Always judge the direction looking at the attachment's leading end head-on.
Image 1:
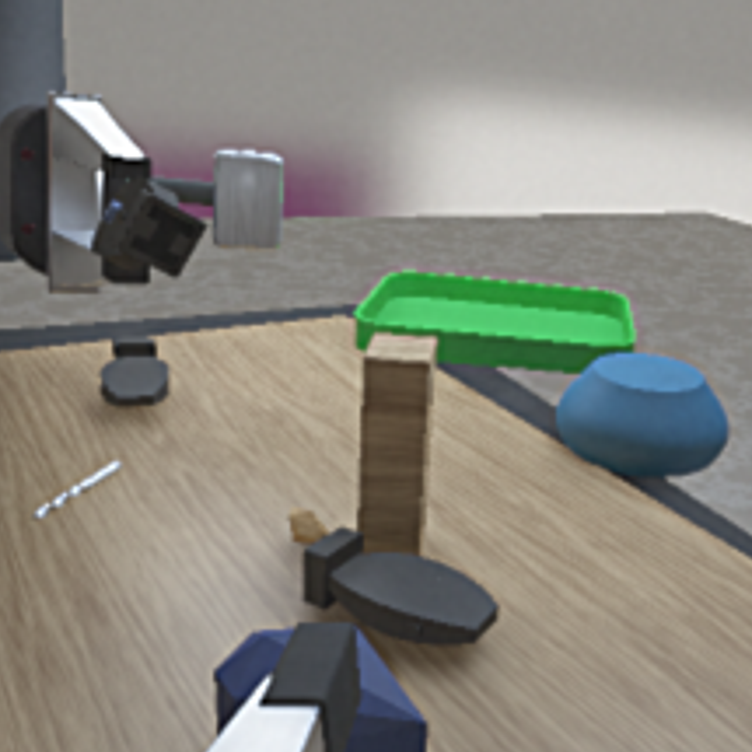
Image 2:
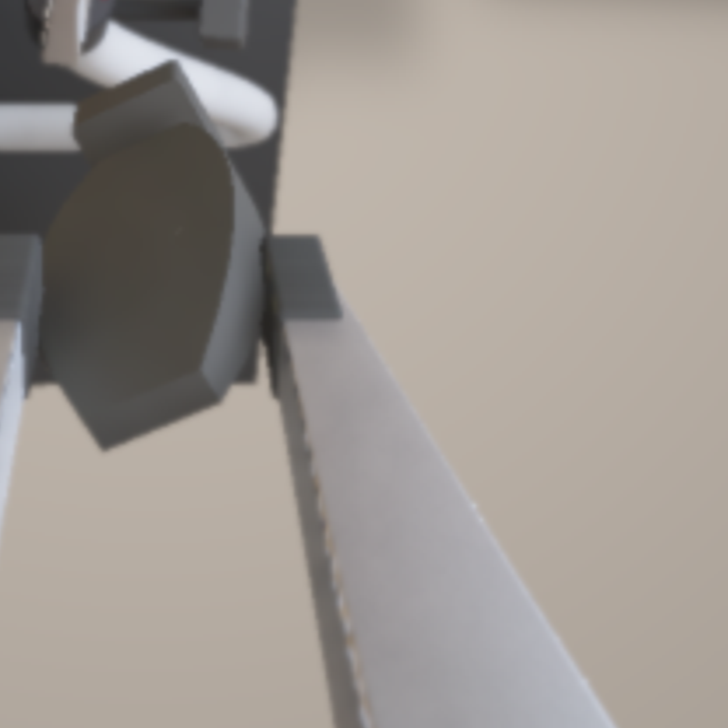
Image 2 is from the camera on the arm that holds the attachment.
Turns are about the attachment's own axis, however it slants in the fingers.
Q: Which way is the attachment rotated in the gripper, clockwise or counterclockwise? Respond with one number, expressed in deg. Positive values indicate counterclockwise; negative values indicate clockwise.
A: -27
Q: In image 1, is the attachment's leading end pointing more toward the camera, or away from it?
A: toward
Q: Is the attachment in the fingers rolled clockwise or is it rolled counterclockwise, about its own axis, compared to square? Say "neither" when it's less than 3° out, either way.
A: clockwise
